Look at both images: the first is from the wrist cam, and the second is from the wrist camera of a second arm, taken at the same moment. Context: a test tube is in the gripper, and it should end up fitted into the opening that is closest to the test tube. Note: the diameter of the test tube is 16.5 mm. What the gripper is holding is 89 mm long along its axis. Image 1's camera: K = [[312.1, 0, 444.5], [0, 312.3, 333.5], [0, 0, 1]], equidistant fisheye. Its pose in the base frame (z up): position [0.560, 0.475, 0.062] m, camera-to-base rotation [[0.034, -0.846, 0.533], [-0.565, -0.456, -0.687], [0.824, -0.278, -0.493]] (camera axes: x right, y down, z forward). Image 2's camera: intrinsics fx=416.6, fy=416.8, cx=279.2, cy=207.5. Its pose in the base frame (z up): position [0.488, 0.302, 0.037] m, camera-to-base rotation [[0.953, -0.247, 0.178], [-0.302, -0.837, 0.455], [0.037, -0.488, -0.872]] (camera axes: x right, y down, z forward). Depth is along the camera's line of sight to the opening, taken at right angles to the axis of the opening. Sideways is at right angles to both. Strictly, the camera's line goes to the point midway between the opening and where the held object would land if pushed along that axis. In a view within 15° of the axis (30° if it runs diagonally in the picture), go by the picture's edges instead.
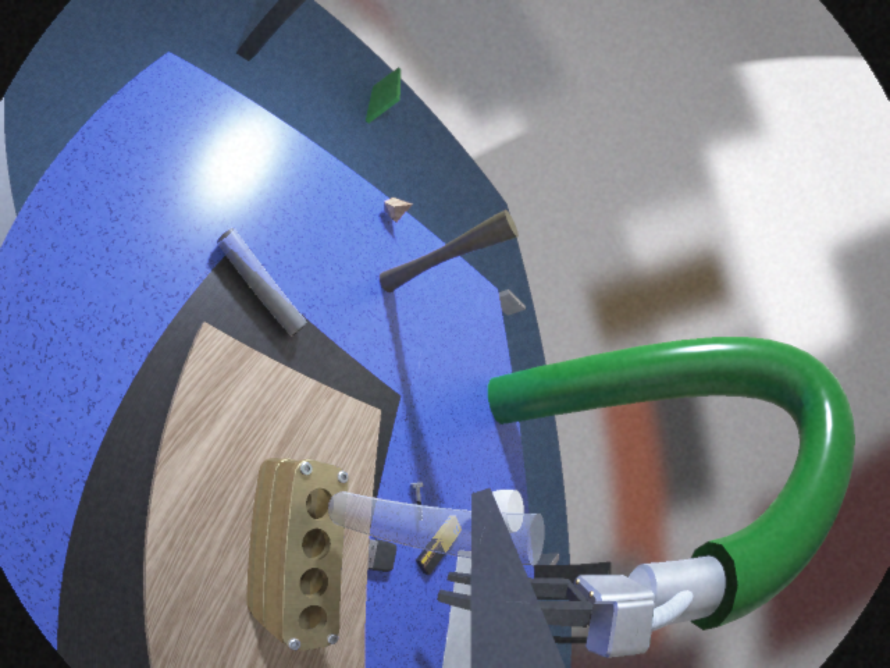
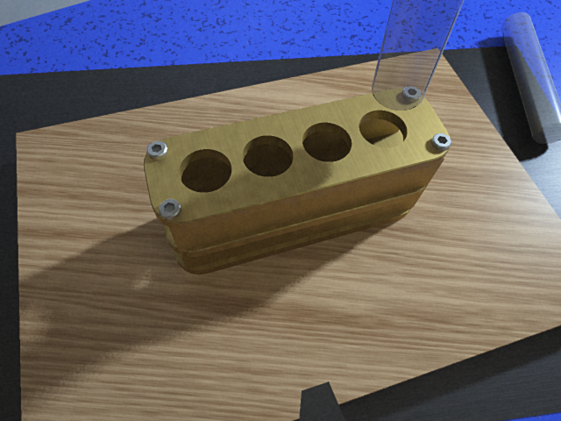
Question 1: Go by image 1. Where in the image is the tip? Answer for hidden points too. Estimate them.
(341, 508)
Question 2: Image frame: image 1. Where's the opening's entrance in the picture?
(320, 504)
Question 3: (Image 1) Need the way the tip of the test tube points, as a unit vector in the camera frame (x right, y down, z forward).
[-0.83, 0.21, 0.51]
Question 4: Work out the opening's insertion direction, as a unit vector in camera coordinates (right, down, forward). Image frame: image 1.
[-0.82, 0.28, 0.49]
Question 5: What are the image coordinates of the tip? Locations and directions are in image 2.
(397, 92)
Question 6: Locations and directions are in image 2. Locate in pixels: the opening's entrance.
(383, 128)
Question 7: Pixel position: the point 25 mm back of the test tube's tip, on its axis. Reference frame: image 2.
(419, 25)
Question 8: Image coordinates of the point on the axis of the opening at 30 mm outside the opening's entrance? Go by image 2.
(409, 60)
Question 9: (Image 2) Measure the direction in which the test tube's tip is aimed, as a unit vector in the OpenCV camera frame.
[0.02, 0.45, 0.89]
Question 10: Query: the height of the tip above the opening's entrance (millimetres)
17.6 mm
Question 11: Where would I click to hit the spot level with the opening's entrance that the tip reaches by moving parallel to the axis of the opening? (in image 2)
(383, 128)
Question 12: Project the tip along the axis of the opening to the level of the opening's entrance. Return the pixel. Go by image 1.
(320, 504)
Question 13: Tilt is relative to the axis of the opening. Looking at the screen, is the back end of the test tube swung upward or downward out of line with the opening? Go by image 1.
downward
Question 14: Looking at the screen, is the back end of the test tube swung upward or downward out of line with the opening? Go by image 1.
downward
